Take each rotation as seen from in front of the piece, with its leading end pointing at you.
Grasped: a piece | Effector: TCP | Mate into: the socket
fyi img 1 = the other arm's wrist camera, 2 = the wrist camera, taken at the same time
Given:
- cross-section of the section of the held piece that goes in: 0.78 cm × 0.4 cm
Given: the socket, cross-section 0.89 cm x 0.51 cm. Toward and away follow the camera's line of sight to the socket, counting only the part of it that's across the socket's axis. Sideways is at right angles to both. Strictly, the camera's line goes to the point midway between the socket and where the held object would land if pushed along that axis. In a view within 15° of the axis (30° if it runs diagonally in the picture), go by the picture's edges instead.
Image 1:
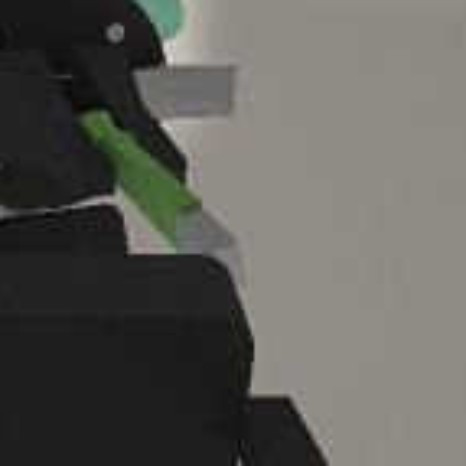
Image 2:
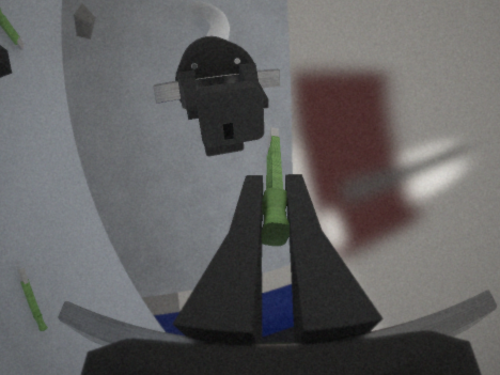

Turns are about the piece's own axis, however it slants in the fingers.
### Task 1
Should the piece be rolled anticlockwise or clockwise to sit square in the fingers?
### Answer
Clockwise
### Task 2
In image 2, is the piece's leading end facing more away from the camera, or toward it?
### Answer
Away
